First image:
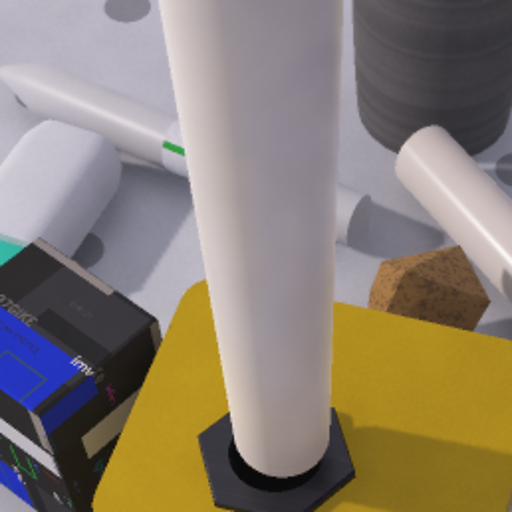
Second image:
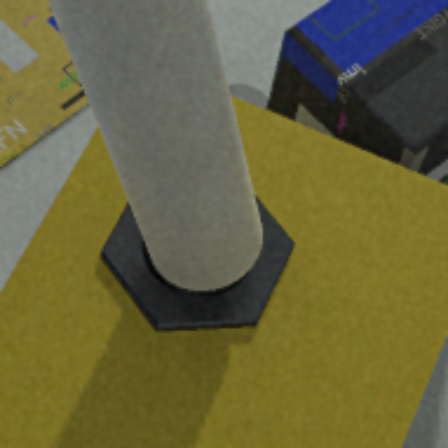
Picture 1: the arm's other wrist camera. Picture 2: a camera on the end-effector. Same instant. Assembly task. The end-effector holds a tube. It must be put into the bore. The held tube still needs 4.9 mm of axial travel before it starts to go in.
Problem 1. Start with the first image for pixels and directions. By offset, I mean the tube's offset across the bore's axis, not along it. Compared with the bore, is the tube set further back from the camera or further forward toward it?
Further back

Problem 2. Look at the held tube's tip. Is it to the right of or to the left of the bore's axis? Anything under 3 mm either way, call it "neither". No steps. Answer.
neither

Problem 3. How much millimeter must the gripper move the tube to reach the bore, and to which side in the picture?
1.4 mm to the left

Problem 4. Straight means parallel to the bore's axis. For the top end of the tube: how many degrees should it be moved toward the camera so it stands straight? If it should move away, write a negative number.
-14°

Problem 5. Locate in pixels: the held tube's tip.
(281, 432)

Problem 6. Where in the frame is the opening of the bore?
(275, 452)

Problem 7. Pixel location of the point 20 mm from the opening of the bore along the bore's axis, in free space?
(268, 381)

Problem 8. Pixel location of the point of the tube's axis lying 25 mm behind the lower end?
(277, 370)

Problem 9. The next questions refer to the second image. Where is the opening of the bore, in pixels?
(198, 246)

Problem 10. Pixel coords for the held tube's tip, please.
(205, 239)

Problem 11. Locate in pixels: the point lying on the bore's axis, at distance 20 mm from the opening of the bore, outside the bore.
(211, 176)

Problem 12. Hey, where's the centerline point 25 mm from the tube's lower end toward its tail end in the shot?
(176, 146)

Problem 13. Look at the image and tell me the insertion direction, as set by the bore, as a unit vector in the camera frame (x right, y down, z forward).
[-0.05, 0.44, 0.90]

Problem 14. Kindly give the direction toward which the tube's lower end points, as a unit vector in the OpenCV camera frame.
[0.20, 0.44, 0.88]

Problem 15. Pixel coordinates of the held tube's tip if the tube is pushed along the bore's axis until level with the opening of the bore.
(202, 255)

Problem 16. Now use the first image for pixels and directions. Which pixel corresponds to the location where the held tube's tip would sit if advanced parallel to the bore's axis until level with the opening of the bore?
(283, 448)
